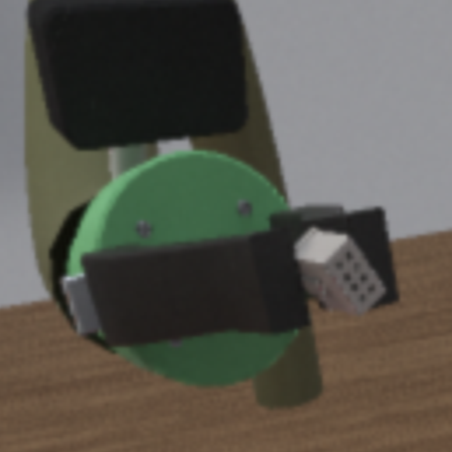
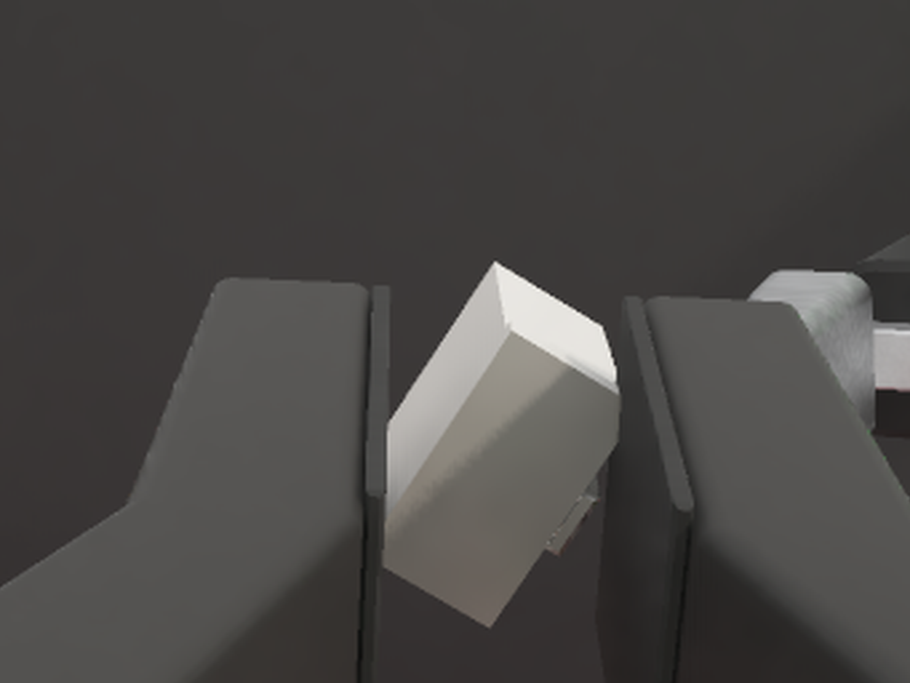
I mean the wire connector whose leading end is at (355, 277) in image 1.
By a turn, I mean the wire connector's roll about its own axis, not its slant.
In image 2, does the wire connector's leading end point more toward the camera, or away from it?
Away

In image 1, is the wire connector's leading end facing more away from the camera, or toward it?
Toward

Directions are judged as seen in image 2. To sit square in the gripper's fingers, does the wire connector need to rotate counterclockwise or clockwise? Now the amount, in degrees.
Counterclockwise, 29°

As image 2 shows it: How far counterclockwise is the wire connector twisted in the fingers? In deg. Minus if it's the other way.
-29

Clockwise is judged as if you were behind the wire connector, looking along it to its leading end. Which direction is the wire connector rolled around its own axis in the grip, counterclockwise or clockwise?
Clockwise

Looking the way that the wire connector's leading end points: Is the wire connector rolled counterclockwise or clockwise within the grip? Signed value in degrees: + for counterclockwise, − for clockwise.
-29
